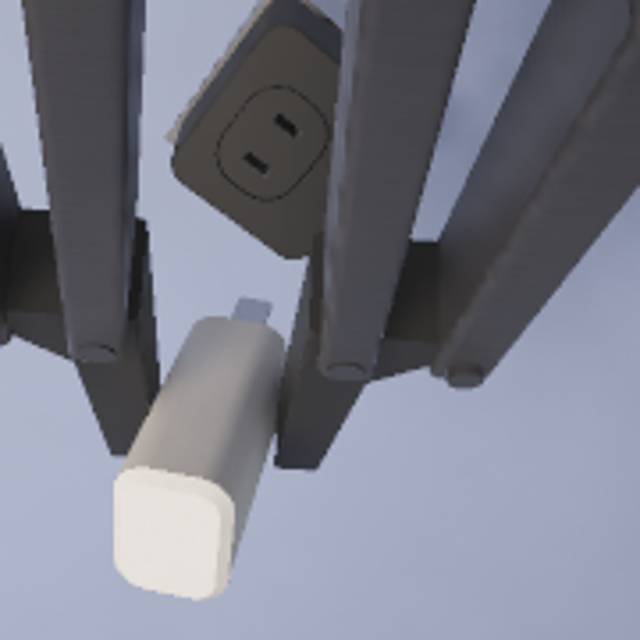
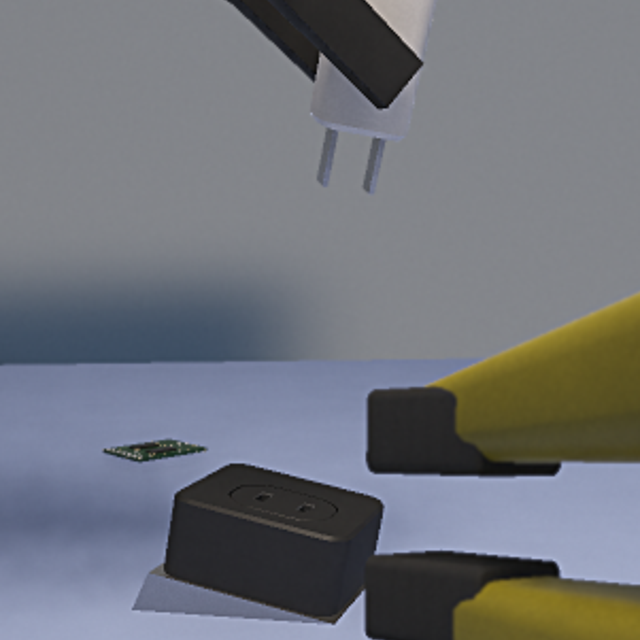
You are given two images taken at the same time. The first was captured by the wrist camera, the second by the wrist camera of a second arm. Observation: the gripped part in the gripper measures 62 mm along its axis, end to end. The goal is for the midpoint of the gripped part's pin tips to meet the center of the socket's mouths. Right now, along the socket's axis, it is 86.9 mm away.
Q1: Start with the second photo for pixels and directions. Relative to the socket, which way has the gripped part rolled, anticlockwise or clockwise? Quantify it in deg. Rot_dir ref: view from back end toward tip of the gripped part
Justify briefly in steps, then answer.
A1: Across its tip, its midline runs from [319, 184] to [370, 192]
Matched to the socket, that would run from [319, 181] to [370, 195]
So it's rolled about 33° anticlockwise
=> 33° anticlockwise
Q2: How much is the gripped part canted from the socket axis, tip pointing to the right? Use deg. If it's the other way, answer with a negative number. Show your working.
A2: Tip at [345, 188]
30 mm back along its center line: [369, 70]
If it were straight, that would be at [366, 69]
The difference has a component of 3.0 px to the right
At about 3.98 px/mm, that's 3.0 / 3.98 = 0.8 mm
Its back end leans asin(0.8 / 30) = 2° that way, so its tip points to the left
=> -2
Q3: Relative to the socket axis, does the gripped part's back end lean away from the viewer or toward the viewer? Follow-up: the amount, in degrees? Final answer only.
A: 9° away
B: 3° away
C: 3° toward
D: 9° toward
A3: D
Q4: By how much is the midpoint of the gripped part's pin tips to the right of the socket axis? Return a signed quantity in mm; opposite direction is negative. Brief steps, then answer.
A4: Tip at [345, 188], socket at [284, 502]
Gap along the axis ≈ 86.9 mm
Pushed straight in, it lands at [289, 502]
Its miss has a component of 5.7 px to the right
Scale that way ≈ 3.61 px/mm
Offset = 5.7 / 3.61 = 1.6 mm
=> +1.6
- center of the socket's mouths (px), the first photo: [271, 145]
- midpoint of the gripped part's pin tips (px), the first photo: [253, 330]
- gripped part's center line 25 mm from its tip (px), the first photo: [224, 403]
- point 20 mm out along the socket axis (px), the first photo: [268, 177]
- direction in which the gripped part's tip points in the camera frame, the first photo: [0.20, -0.62, 0.76]
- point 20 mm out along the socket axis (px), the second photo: [296, 433]
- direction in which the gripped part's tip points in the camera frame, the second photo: [-0.22, 0.90, 0.37]
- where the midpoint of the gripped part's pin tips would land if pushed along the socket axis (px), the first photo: [271, 151]
